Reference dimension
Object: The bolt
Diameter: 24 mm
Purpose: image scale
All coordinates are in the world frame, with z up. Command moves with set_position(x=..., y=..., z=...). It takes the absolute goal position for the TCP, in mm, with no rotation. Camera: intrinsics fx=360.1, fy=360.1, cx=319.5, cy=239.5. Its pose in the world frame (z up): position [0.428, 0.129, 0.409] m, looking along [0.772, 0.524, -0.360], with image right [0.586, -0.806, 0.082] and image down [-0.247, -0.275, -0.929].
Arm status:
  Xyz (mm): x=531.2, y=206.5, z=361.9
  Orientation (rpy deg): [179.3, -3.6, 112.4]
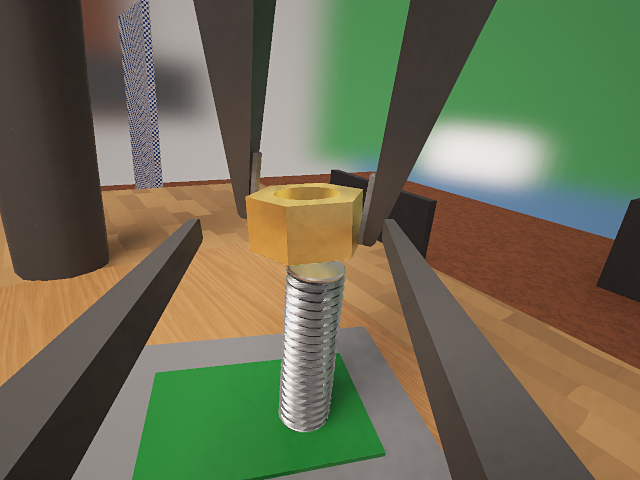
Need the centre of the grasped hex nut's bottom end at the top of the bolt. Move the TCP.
set_position(x=532.4, y=202.3, z=354.0)
